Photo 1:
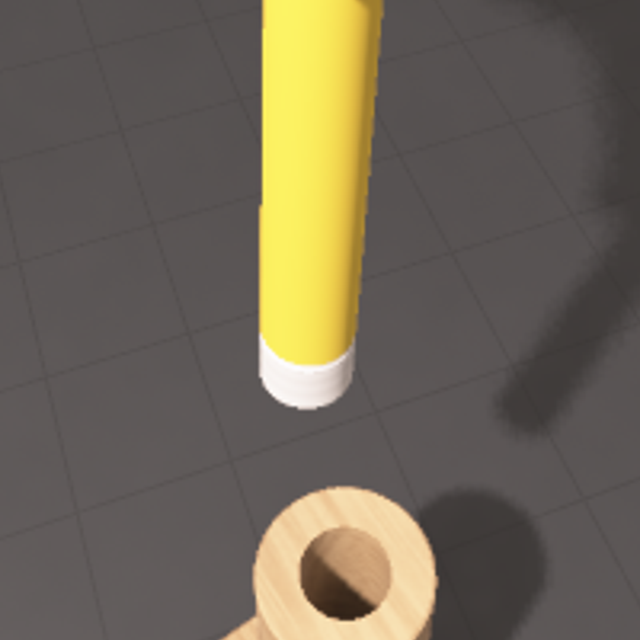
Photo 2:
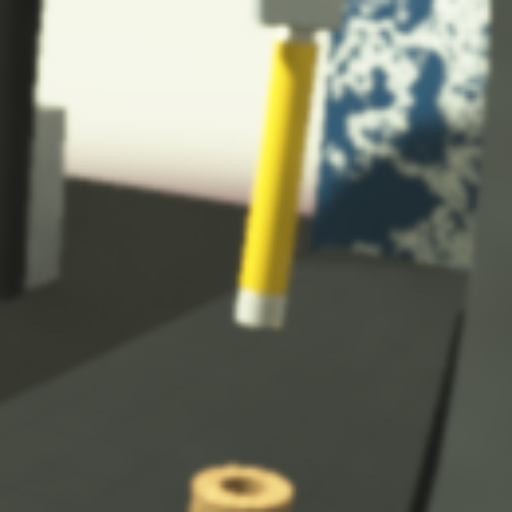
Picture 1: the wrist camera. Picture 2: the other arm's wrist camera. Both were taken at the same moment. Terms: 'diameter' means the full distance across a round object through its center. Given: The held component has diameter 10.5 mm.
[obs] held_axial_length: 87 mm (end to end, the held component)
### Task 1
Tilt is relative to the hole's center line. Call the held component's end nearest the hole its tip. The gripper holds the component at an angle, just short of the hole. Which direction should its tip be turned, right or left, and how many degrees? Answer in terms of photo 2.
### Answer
Right, 2.8 degrees
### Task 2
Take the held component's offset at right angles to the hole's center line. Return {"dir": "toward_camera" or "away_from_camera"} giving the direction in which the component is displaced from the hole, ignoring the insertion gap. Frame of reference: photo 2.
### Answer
{"dir": "away_from_camera"}
